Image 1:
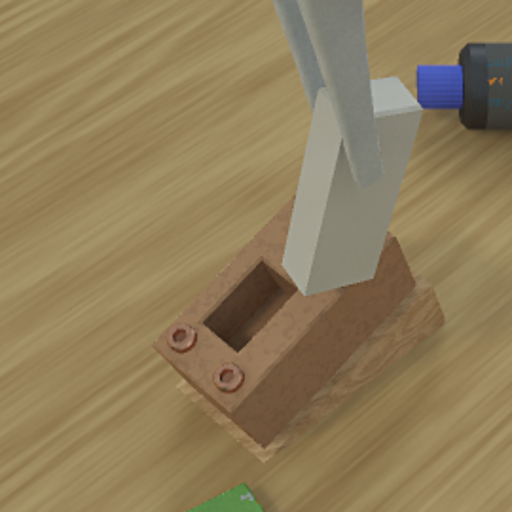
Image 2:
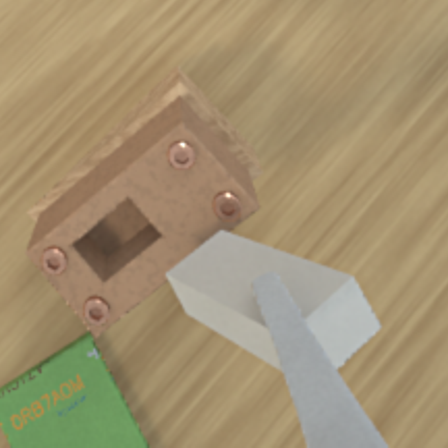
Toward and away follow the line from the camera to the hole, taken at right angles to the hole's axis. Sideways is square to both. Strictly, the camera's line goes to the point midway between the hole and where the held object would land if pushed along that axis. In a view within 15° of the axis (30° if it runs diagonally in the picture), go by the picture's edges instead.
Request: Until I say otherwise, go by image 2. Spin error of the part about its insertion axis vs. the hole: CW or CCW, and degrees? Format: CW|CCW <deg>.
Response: CW 14

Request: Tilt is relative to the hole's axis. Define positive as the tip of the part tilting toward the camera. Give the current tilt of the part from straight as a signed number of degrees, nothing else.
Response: -18

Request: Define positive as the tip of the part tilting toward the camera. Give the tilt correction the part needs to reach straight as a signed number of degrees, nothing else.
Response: 18

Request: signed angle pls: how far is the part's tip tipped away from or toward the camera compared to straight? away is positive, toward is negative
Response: +18°

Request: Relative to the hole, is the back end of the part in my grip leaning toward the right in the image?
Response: Yes

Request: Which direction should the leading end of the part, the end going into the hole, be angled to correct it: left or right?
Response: right

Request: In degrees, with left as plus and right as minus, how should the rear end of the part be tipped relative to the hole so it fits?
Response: +27°

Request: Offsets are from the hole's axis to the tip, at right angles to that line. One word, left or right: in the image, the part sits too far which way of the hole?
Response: right

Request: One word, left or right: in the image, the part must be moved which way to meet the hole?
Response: left

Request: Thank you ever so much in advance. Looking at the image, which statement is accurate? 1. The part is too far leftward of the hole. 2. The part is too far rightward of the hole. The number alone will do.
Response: 2
